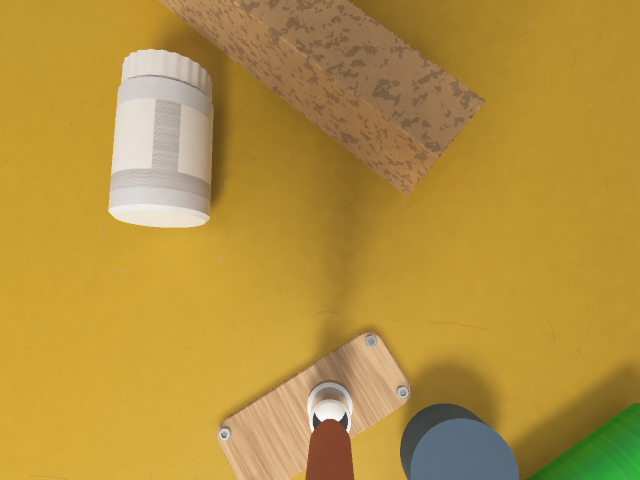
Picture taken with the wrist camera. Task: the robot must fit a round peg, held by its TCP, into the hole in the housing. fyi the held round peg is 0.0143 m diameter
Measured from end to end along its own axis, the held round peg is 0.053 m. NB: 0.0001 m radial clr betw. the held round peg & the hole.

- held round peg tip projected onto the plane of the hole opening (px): [330, 418]

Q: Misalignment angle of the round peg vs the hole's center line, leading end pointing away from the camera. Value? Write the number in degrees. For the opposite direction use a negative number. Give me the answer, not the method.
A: -7

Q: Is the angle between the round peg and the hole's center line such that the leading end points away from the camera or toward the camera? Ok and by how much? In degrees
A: 7 deg toward
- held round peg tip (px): [330, 430]
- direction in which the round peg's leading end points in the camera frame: [0.03, 0.03, 1.00]
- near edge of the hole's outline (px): [329, 402]

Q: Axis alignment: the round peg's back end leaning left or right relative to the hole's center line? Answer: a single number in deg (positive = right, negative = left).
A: -1

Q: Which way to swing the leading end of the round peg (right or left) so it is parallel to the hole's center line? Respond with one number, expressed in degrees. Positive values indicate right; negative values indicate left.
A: -1
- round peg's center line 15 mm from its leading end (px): [330, 453]

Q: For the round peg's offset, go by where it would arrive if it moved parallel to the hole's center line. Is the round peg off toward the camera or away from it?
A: toward

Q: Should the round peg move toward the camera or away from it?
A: away
